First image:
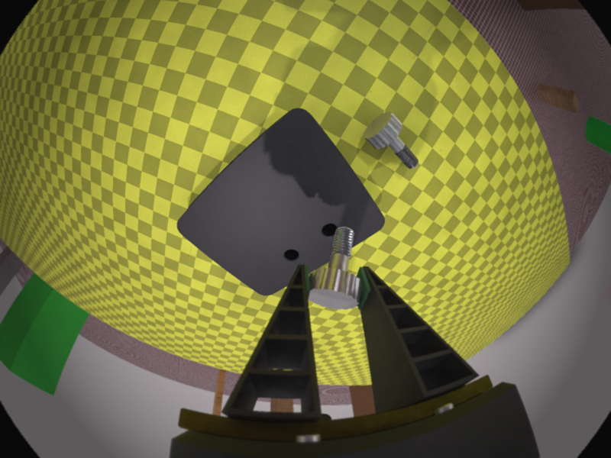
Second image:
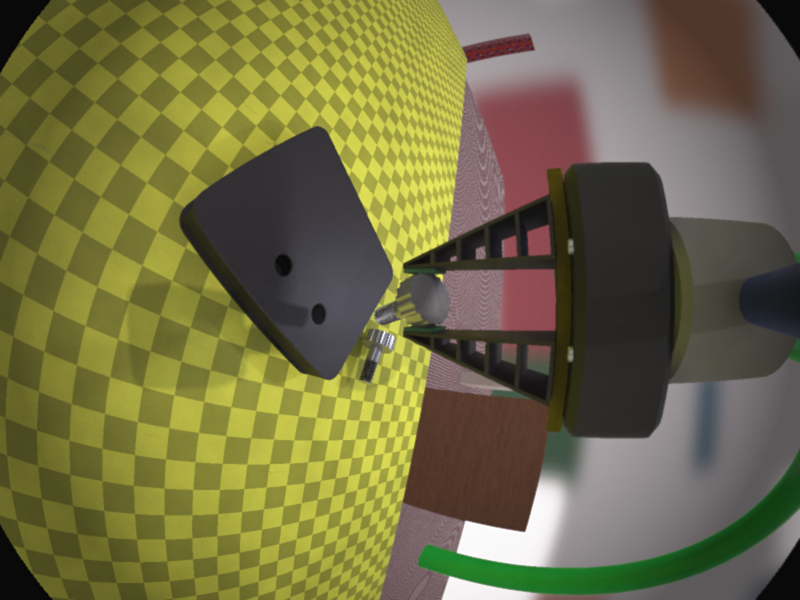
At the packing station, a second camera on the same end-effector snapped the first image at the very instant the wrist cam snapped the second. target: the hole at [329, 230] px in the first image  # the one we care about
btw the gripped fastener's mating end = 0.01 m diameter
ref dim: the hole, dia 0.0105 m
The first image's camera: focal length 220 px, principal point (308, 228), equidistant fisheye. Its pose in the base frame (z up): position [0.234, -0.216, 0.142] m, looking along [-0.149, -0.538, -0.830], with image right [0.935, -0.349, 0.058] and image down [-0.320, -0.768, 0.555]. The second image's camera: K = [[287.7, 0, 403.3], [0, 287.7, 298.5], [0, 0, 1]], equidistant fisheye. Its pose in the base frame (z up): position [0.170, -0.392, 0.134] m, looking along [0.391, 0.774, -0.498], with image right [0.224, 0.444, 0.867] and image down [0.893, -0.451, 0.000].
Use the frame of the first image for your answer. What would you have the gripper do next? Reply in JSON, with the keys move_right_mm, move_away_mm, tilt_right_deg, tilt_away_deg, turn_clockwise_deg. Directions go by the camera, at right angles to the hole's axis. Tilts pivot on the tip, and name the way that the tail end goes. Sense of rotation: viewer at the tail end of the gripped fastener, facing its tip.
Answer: {"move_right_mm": -8.2, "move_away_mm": 16.3, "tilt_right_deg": 22, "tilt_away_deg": -13, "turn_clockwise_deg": 0}
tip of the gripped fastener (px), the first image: (344, 232)
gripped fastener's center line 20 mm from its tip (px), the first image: (338, 265)
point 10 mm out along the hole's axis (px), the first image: (332, 239)
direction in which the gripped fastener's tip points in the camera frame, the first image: [0.24, -0.77, 0.60]
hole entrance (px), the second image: (319, 314)
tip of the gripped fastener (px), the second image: (381, 316)
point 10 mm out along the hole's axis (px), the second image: (332, 314)
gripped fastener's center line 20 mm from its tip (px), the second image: (405, 307)
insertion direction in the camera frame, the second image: [-0.87, 0.00, 0.50]
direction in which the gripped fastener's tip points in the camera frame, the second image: [-0.62, 0.26, 0.74]
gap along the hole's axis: 27.8 mm
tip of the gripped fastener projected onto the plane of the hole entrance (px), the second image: (342, 314)
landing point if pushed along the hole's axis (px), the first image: (336, 207)
